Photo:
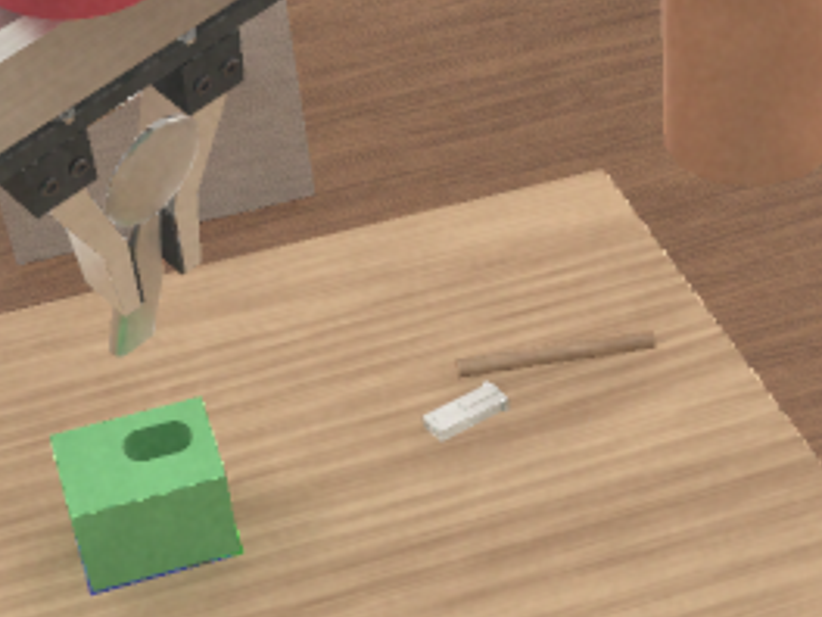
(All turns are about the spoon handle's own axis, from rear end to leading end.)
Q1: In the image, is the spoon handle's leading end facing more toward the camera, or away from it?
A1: Away
